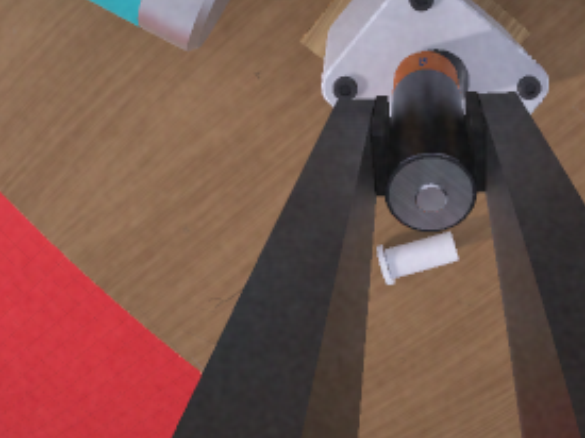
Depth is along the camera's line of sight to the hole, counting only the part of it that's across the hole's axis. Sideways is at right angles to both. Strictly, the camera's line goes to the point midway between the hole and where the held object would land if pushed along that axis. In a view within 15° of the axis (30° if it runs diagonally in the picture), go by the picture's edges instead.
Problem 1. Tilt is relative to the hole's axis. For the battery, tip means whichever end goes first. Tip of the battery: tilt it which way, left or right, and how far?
6.1° to the left

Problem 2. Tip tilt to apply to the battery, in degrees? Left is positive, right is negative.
+6.1°

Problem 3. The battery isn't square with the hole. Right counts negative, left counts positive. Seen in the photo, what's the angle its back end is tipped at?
6.1°

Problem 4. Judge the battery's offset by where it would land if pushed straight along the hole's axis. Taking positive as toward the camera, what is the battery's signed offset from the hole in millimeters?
+2 mm

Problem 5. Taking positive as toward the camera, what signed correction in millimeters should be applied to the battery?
-2 mm

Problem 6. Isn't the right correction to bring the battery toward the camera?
No

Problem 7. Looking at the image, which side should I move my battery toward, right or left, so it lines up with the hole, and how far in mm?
Right, 2 mm
